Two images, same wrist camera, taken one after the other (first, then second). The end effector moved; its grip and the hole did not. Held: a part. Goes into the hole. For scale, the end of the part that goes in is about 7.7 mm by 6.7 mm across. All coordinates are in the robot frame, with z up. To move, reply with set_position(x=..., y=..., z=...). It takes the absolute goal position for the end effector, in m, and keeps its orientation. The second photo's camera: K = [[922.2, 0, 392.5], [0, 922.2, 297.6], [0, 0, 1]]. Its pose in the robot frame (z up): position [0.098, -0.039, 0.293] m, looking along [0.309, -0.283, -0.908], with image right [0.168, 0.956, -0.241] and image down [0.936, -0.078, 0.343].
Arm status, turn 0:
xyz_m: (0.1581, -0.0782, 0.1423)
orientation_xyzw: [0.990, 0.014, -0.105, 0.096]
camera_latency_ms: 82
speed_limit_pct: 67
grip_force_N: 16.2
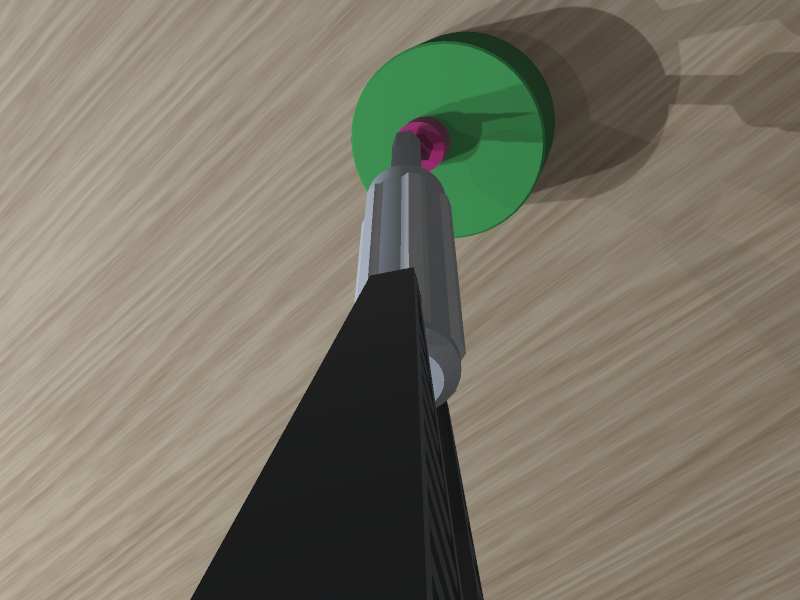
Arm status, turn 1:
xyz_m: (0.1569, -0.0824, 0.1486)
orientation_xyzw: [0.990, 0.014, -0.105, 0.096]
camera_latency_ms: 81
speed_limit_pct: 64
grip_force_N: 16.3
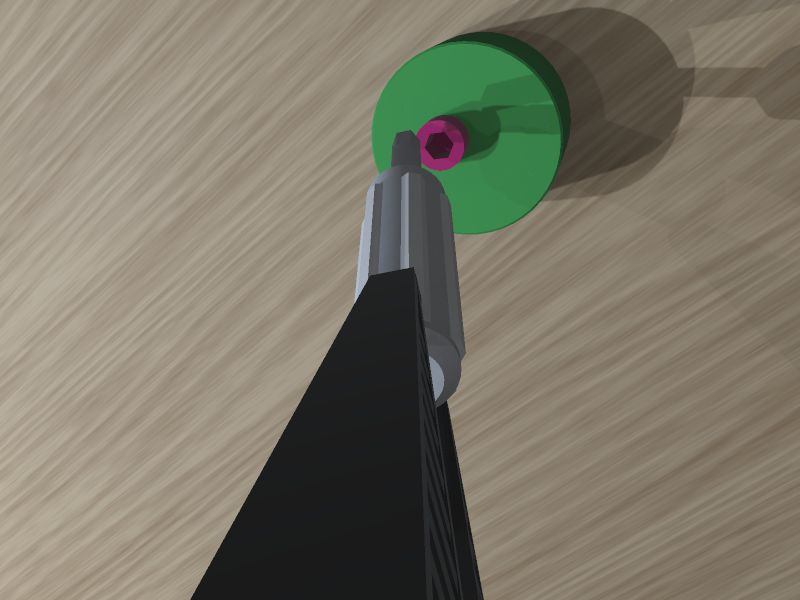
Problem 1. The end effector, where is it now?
(0.1569, -0.0824, 0.1486)
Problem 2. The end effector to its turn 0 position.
set_position(x=0.1581, y=-0.0782, z=0.1423)
